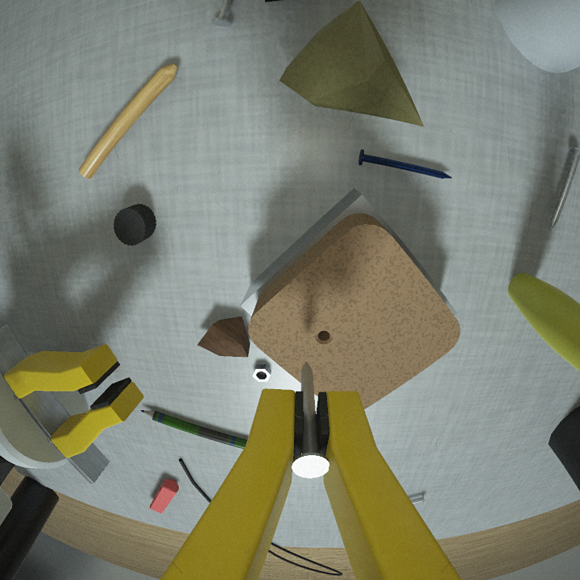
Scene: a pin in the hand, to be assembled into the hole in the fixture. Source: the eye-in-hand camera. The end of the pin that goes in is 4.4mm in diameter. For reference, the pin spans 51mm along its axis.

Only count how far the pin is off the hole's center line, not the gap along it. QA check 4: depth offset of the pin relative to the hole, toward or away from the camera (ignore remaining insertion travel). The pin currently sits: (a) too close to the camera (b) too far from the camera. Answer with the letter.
b
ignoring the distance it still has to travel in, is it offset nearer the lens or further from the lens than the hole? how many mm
further from the lens, 6.0 mm
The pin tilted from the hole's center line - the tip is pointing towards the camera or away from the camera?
Away
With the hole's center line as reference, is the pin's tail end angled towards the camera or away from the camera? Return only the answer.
Towards
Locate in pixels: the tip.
x=306, y=362
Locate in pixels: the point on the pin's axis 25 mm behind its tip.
x=308, y=403
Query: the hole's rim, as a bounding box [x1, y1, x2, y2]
[318, 332, 330, 342]
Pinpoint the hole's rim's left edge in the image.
x=317, y=337
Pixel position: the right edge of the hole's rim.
x=330, y=337
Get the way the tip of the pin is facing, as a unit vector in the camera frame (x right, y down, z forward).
[0.02, -0.34, 0.94]
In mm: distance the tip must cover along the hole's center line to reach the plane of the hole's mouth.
8.5 mm
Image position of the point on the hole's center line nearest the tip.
x=324, y=349
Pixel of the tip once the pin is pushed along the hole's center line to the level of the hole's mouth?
x=306, y=349
